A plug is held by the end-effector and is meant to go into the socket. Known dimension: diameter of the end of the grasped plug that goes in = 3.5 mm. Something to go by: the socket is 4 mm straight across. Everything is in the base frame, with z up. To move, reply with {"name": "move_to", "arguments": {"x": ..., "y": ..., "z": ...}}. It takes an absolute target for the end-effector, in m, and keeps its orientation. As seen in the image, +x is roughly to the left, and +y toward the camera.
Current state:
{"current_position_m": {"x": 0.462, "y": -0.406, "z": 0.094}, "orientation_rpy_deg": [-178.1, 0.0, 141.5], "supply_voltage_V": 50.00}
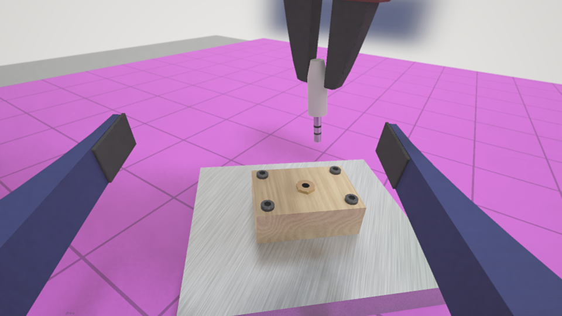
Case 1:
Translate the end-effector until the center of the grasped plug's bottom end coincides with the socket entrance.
{"name": "move_to", "arguments": {"x": 0.465, "y": -0.402, "z": 0.070}}
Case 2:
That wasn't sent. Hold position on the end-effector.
{"name": "move_to", "arguments": {"x": 0.462, "y": -0.406, "z": 0.094}}
